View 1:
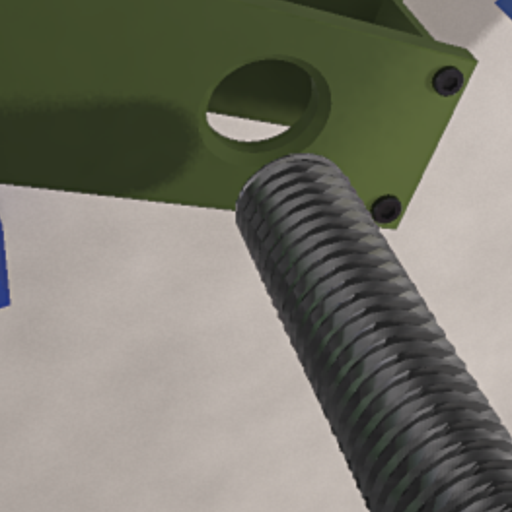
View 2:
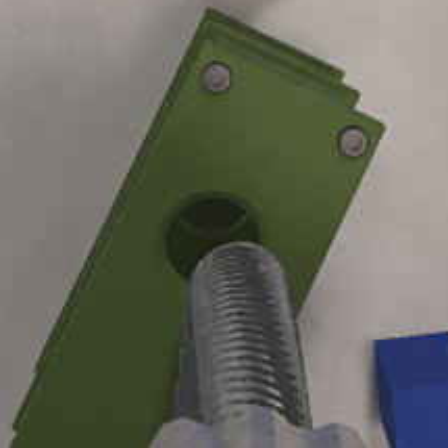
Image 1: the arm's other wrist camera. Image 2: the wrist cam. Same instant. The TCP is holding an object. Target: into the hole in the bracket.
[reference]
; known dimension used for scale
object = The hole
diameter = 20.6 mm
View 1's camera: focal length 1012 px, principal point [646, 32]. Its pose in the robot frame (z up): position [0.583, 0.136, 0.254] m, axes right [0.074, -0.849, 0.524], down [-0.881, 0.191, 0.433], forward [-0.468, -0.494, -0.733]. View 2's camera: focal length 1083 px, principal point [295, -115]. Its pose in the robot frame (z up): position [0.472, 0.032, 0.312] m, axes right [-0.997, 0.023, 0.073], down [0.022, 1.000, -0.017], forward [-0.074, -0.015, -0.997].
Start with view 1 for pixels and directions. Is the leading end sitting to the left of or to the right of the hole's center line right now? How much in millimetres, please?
2.8 mm left

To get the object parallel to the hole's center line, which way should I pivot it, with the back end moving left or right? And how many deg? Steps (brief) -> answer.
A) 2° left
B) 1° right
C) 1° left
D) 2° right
Leading end at [291, 198]
50 mm back along its center line: [394, 387]
If it were straight, that would be at [385, 394]
The difference has a component of 10.6 px right
At about 7.61 px/mm, that's 10.6 / 7.61 = 1.4 mm
Its back end leans asin(1.4 / 50) = 2° that way, so its leading end points left
So: A

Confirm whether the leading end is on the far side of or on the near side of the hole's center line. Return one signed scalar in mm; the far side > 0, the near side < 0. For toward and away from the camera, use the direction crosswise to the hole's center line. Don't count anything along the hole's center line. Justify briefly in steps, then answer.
View 1: leading end at [291, 198], hole at [266, 112]
View 2: leading end at [239, 291], hole at [212, 249]
Let g be the gap along the axis, d the offset away from view 1's camera, and s the offset to the right in view 1
s ≈ -2.8 mm
In view 1 it looks 15.7 mm out along the axis: 0.55 g + 0.84 d + 0.01 s = 15.7
In view 2 it looks 5.3 mm across the axis (right is positive): 0.96 d - 0.29 s = 5.3
Solving: g = 21.5 mm, d = 4.7 mm
So: 4.7

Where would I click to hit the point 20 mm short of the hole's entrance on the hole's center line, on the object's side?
[294, 167]

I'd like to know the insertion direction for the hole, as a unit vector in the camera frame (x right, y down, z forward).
[-0.52, -0.43, 0.73]

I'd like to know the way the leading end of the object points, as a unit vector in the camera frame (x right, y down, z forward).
[-0.55, -0.42, 0.73]

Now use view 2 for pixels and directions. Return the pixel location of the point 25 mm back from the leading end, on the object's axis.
[240, 340]

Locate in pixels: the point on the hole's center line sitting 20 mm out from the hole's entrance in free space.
[212, 282]

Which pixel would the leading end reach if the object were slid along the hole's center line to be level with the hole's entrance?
[237, 255]

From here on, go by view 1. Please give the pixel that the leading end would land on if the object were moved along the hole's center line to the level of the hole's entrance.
[261, 136]
